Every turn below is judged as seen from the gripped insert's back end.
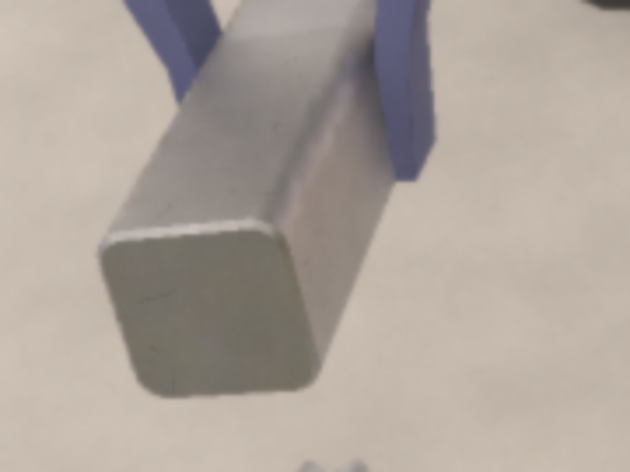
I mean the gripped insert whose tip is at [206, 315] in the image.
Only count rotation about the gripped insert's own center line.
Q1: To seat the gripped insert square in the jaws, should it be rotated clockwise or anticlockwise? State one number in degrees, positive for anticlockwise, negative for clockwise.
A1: +3.2
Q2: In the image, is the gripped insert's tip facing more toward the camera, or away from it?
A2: Toward
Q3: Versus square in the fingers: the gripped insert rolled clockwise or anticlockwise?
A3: Clockwise
